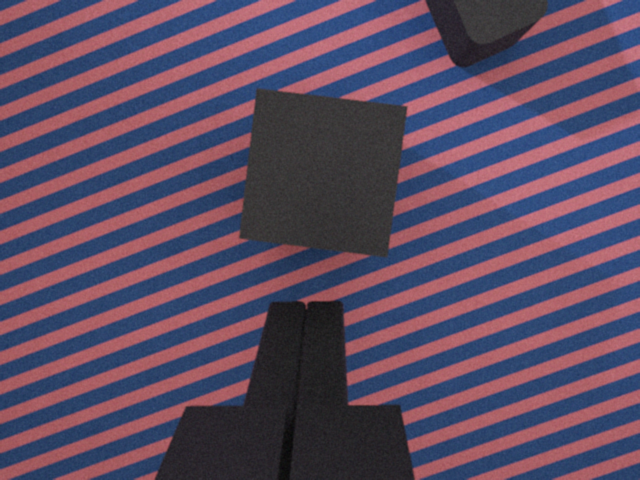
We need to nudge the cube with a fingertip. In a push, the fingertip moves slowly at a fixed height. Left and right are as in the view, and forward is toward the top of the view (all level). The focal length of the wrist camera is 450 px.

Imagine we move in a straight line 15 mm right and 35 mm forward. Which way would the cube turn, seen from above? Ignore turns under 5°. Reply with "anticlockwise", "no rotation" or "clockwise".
anticlockwise
